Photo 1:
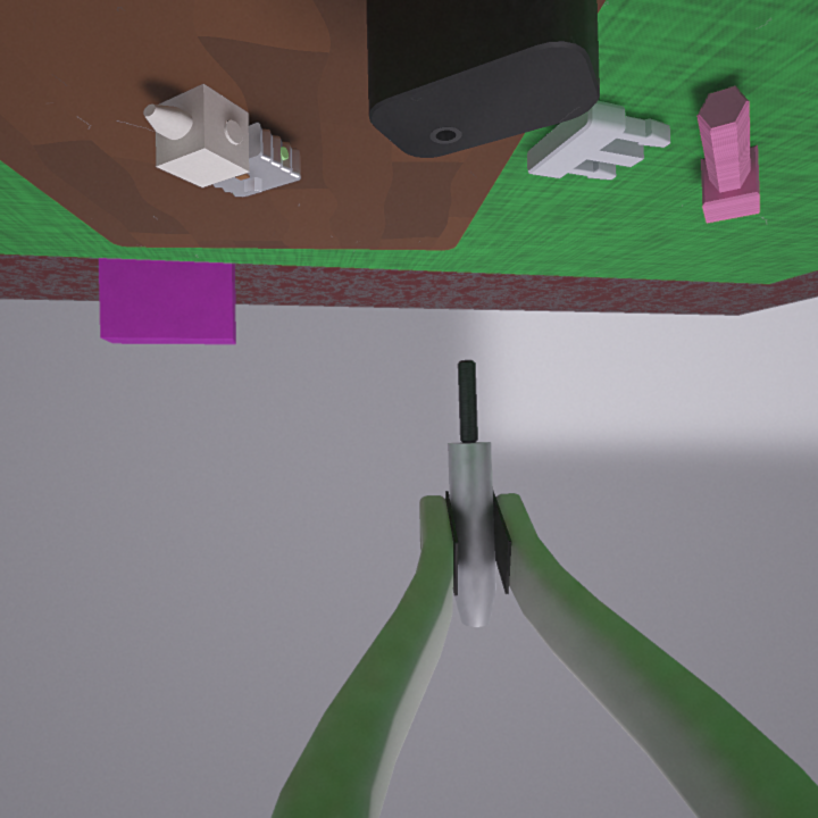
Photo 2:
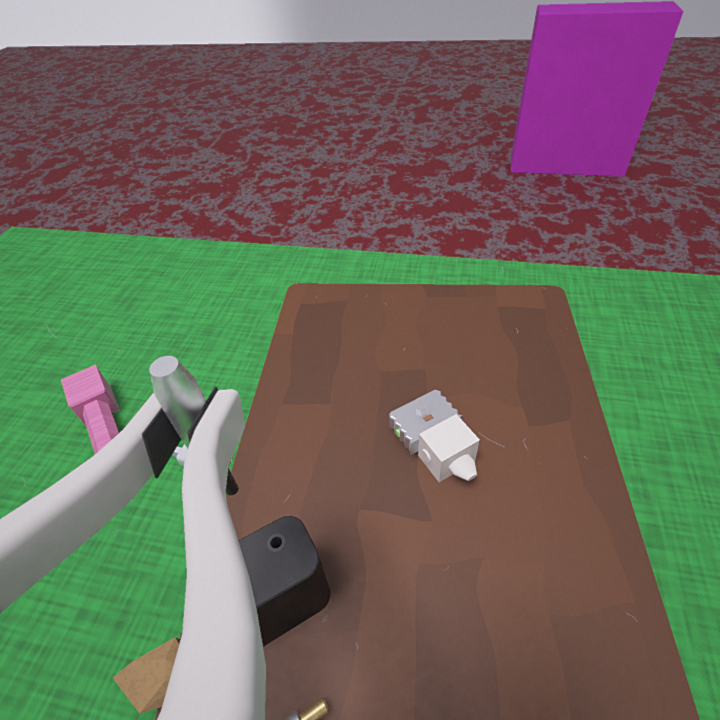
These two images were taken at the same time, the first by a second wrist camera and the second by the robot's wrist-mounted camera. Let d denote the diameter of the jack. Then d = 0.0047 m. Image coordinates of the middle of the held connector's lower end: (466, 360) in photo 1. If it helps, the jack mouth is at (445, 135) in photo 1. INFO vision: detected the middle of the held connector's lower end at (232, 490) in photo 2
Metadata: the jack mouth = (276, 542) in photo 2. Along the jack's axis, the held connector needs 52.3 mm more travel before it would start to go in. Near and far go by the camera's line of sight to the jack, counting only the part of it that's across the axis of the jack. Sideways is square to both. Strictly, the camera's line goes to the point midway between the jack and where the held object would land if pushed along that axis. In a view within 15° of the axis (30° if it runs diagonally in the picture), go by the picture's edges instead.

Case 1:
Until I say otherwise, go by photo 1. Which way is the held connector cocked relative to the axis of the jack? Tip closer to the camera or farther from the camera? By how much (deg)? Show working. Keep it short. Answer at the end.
Tip at (466, 360)
50 mm back along its center line: (474, 590)
If it were straight, that would be at (472, 590)
The difference has a component of 0.1 px farther from the camera
At about 1.48 px/mm, that's 0.1 / 1.48 = 0.1 mm
Its tail end leans asin(0.1 / 50) = 0° that way
So: 0 deg
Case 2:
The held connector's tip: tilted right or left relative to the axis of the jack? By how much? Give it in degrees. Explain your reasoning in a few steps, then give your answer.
Tip at (466, 360)
50 mm back along its center line: (474, 590)
If it were straight, that would be at (472, 590)
The difference has a component of 2.0 px right
At about 4.64 px/mm, that's 2.0 / 4.64 = 0.4 mm
Its tail end leans asin(0.4 / 50) = 0° that way
So: 0 deg
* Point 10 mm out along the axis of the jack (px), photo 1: (447, 178)
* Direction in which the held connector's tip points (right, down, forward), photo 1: [-0.03, -1.00, 0.02]
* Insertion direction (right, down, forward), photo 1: [-0.02, -1.00, 0.02]
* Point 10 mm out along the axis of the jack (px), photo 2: (271, 532)
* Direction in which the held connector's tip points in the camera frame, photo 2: [0.07, 0.68, 0.73]
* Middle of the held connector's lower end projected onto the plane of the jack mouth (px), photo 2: (267, 555)
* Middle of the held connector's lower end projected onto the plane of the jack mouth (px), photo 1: (460, 123)
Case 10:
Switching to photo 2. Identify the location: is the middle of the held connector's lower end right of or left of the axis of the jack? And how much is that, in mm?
5.0 mm left
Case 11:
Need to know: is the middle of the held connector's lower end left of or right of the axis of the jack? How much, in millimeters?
5.0 mm left
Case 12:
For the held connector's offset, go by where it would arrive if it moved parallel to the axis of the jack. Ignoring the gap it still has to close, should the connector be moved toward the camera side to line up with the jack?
No
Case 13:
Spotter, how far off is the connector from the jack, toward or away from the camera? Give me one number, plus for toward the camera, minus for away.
+2.7 mm
